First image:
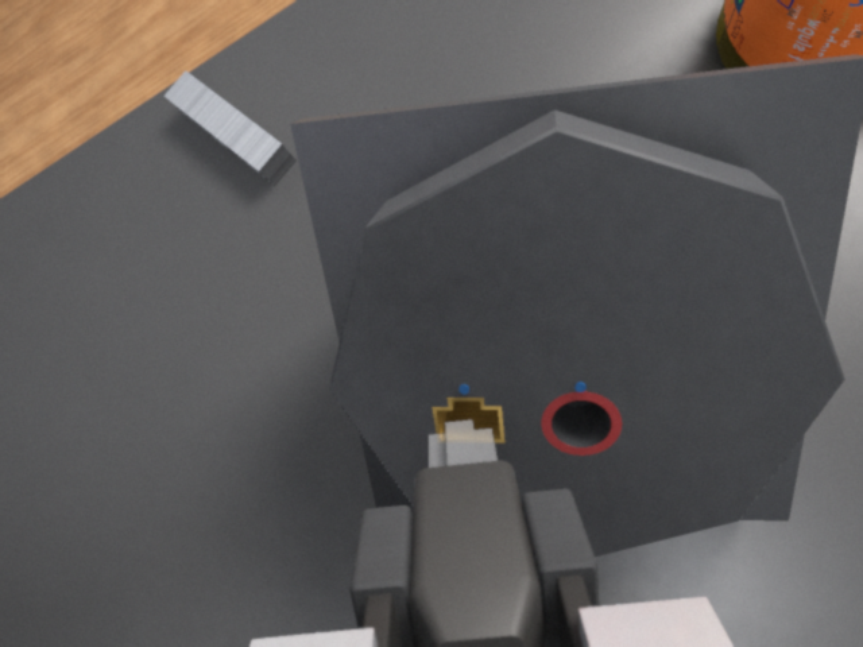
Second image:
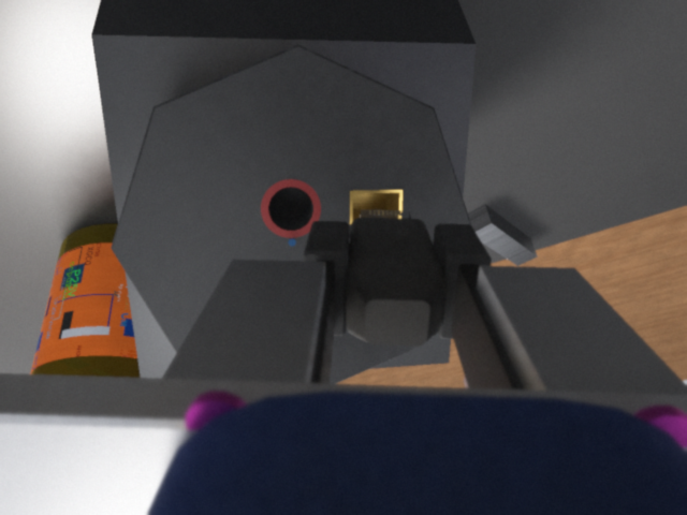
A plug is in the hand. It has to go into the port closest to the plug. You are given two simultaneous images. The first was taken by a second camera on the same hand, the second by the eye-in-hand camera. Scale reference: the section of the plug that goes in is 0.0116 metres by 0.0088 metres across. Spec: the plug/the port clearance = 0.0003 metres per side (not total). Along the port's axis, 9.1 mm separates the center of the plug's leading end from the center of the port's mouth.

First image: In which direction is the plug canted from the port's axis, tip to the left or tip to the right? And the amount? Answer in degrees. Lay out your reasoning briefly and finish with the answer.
Tip at (461, 446)
30 mm back along its center line: (472, 563)
If it were straight, that would be at (437, 580)
The difference has a component of 31.7 px to the right
At about 7.14 px/mm, that's 31.7 / 7.14 = 4.4 mm
Its back end leans asin(4.4 / 30) = 8° that way, so its tip points to the left
=> left, 8 degrees
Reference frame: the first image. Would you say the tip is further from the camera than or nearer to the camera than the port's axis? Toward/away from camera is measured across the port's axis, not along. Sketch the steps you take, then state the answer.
The first image: tip at (461, 446), port at (468, 425)
The second image: tip at (384, 222), port at (376, 207)
Let g be the gap along the axis, d the offset away from the first image's camera, and s the offset to the right in the first image
s ≈ -0.6 mm
In the first image it looks 4.1 mm out along the axis: 0.61 g + 0.79 d = 4.1
In the second image it looks 4.1 mm out along the axis: 0.3 g - 0.49 d - 0.82 s = 4.1
Solving: g = 9.1 mm, d = -1.8 mm
=> nearer
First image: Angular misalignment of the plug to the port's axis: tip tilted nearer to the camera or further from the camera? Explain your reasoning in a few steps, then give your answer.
If it were straight, the plug would be seen about 40° from end-on
It's seen about 32° from end-on
Its back end leans 40 - 32 = 8° nearer to the camera, so its tip points further from the camera
=> further
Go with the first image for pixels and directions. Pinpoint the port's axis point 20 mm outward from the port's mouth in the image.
(456, 495)
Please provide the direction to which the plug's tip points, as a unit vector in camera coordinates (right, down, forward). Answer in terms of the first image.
[0.00, -0.36, 0.93]
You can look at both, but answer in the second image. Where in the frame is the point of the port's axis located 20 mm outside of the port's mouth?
(395, 226)
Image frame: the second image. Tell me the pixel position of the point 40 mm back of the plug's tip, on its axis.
(394, 304)
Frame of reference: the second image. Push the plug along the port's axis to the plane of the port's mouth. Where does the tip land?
(376, 214)
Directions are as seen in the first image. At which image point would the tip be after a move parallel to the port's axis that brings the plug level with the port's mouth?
(467, 417)
